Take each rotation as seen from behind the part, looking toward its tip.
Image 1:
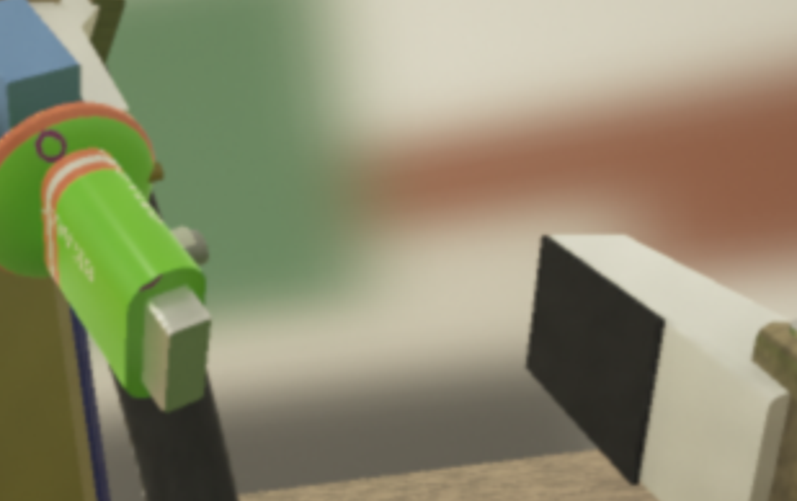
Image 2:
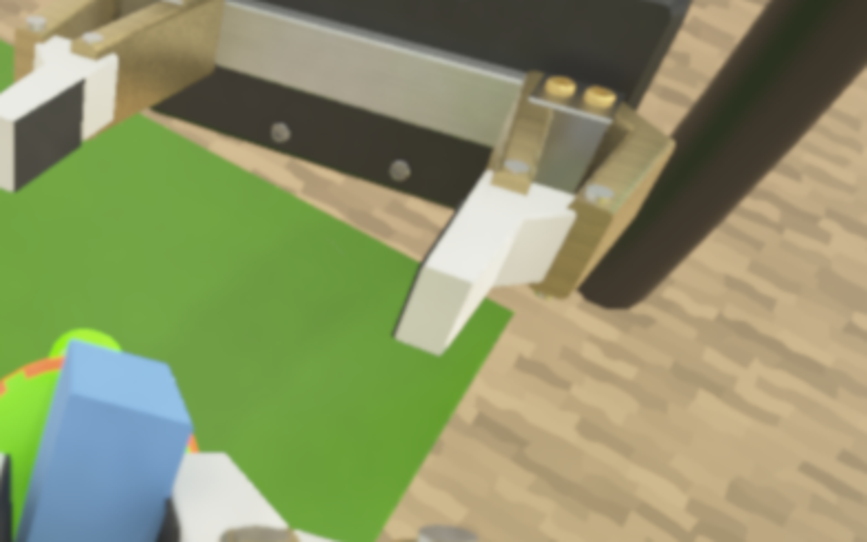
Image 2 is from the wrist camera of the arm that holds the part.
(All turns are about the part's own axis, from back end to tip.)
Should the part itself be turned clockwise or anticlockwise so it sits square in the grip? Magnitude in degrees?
16° anticlockwise
